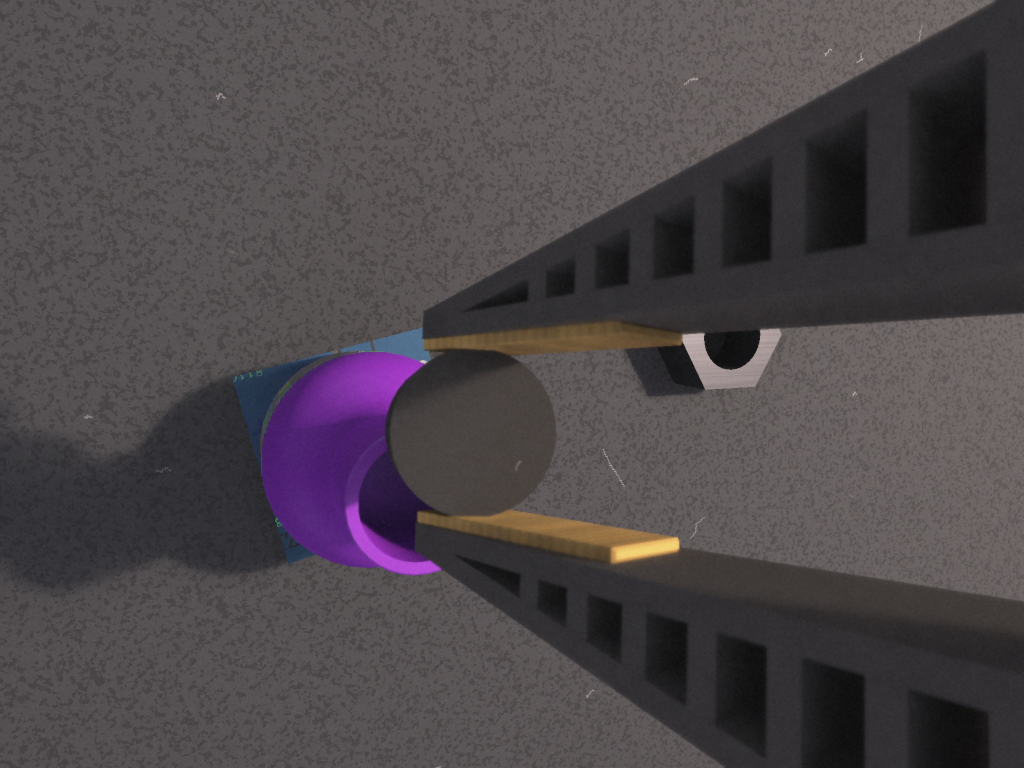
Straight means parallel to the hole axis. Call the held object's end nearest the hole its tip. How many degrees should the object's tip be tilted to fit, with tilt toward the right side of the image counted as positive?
-4°
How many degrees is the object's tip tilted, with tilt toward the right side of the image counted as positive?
4°
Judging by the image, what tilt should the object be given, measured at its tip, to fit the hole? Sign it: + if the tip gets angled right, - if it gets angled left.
-4°
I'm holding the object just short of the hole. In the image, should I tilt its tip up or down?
Up
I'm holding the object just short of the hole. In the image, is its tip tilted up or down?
Down
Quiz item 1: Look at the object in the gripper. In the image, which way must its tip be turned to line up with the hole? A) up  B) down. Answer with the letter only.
A
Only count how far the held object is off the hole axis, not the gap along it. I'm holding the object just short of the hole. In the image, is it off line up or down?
up
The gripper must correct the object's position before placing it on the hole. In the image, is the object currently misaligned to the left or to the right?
To the right
